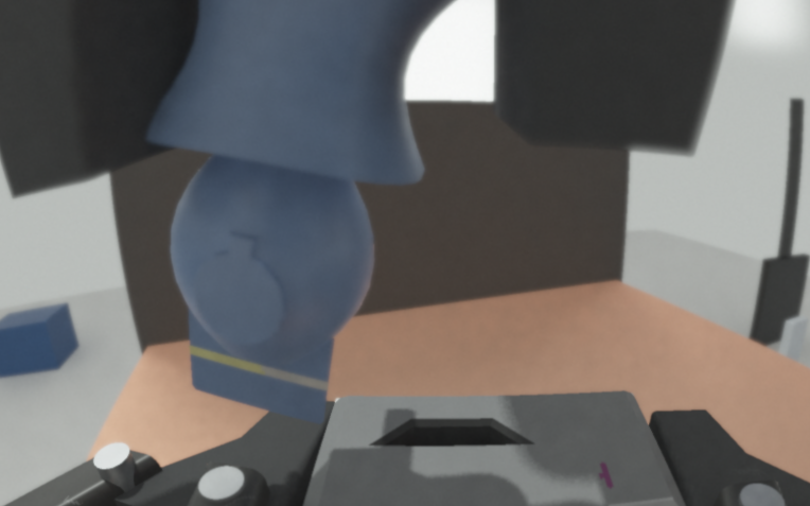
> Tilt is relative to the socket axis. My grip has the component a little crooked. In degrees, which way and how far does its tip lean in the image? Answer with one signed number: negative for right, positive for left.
15°

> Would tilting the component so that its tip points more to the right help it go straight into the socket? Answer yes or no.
yes

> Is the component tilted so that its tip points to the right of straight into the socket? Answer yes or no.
no

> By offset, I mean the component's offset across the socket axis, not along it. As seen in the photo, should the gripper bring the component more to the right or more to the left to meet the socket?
It should bring it more to the right.
